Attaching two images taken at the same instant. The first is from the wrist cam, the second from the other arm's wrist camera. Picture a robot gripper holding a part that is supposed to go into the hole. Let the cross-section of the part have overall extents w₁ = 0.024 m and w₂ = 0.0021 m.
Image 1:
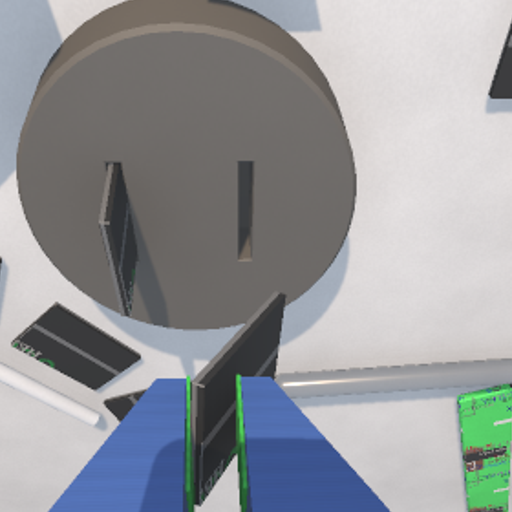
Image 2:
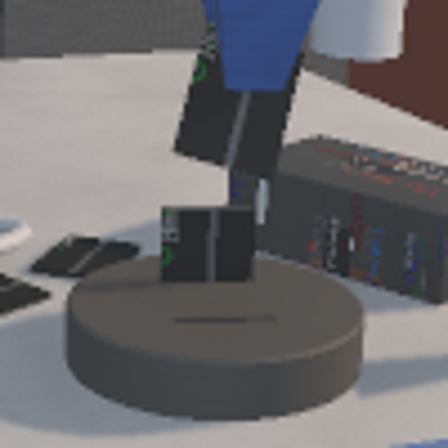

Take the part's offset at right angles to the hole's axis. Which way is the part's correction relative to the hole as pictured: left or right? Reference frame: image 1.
Left
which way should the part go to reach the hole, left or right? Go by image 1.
left
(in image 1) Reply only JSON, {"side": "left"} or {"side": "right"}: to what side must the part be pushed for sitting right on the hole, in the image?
{"side": "left"}
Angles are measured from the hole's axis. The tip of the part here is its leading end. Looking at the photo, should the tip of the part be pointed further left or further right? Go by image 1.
It should be pointed further left.
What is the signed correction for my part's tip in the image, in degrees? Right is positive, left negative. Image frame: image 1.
-24°
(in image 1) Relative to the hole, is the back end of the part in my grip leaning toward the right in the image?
No
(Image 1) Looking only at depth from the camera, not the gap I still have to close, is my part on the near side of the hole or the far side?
It's on the far side.
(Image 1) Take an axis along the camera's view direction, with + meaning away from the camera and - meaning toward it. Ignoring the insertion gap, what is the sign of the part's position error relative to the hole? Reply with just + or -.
+
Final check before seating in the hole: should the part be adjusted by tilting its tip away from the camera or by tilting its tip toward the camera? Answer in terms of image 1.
It should be adjusted by tilting its tip 20° toward the camera.
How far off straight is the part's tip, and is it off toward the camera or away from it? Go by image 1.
20°, away from the camera
